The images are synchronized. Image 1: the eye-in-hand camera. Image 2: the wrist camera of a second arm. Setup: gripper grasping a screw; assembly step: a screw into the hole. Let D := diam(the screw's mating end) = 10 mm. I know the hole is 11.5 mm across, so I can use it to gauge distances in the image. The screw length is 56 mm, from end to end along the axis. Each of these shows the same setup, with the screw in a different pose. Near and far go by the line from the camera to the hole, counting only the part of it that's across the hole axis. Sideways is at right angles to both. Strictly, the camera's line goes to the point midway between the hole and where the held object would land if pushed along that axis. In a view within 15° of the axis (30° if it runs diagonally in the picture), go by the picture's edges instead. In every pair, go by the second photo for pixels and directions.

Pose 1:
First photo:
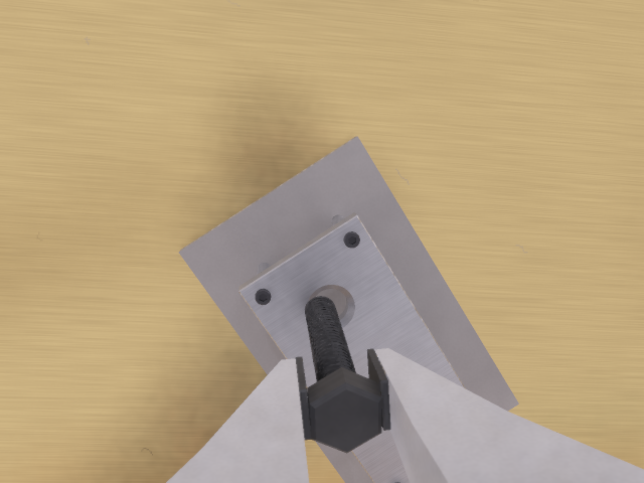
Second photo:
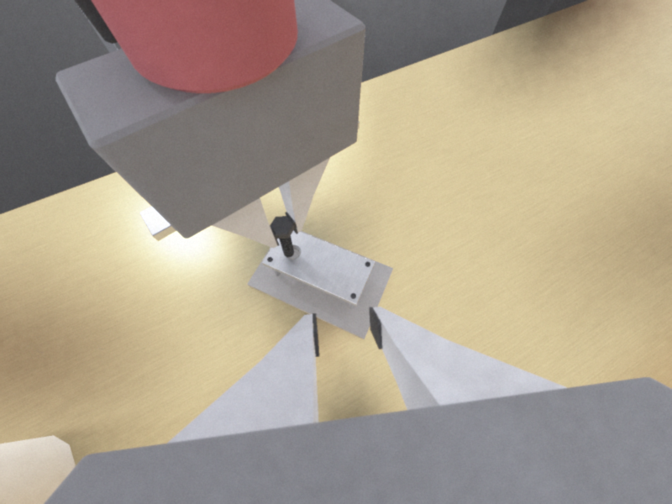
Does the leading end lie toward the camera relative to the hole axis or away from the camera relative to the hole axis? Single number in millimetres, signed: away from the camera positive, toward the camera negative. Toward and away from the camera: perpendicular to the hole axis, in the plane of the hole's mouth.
-0.5

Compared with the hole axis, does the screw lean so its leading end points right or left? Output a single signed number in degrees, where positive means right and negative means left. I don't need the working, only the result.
-2.1

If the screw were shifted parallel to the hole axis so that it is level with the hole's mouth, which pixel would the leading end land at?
[289, 253]

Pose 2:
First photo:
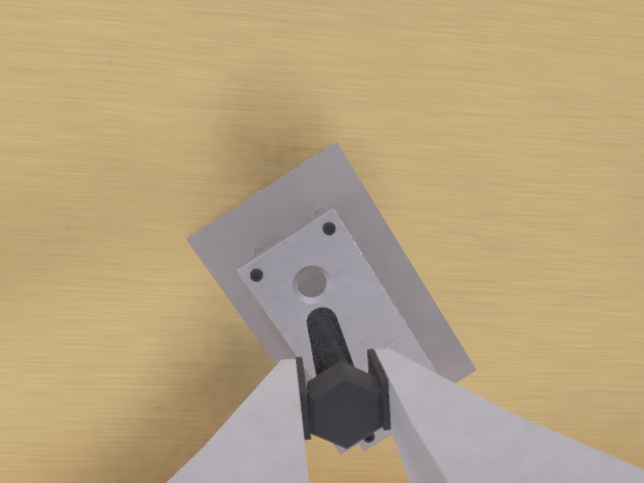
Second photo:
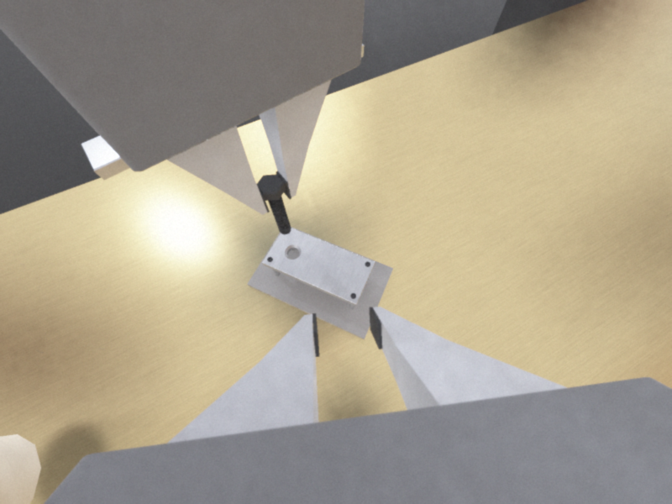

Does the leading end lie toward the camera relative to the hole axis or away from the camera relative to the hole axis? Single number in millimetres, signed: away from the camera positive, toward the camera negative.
0.0

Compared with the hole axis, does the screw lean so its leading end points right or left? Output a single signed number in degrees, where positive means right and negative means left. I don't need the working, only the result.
0.0

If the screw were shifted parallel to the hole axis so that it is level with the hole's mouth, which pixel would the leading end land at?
[292, 252]

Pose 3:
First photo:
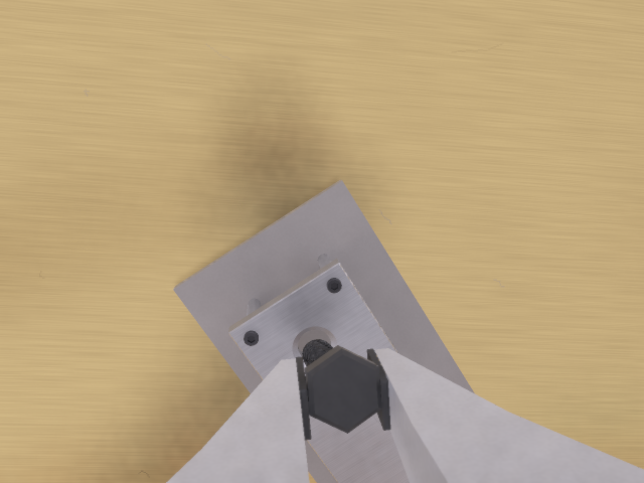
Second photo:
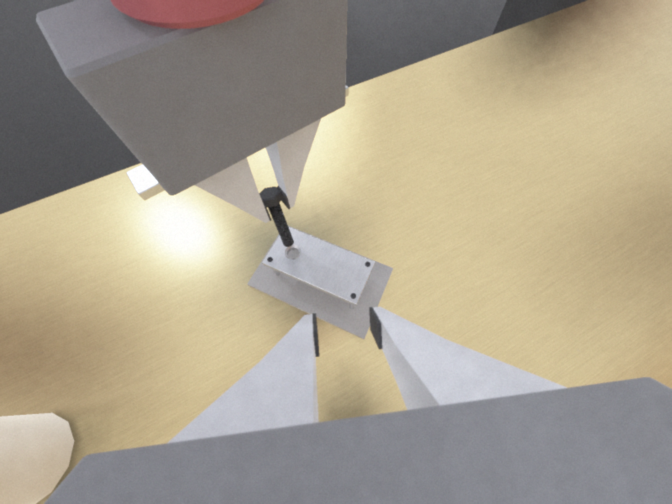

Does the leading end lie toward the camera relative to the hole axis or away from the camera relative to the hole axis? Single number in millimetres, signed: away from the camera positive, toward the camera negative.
3.1

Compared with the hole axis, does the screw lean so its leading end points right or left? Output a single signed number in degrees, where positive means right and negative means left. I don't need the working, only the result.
1.9

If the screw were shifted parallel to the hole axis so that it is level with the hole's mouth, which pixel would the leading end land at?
[291, 249]

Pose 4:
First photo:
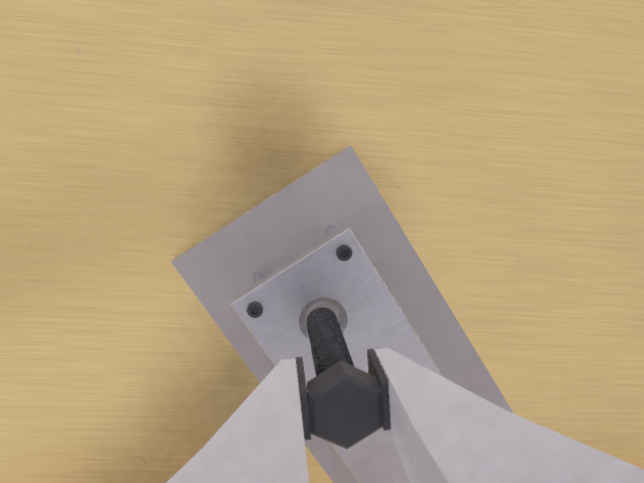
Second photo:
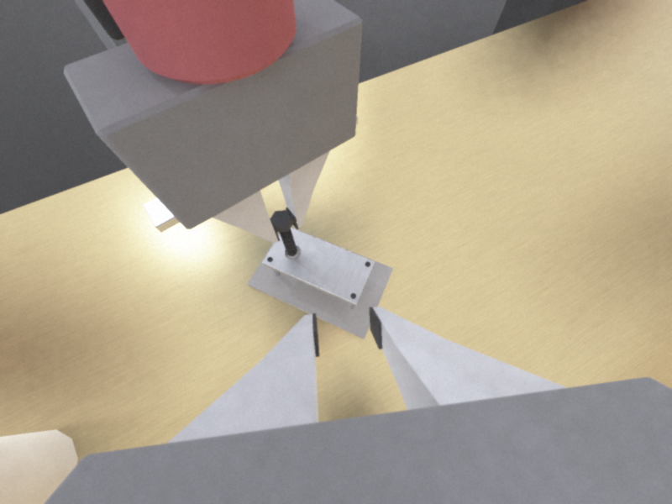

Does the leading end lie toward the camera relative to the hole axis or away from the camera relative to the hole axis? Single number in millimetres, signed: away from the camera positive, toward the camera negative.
0.0

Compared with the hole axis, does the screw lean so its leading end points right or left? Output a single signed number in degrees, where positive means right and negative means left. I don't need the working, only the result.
-0.1

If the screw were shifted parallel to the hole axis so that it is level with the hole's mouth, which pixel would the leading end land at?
[292, 252]
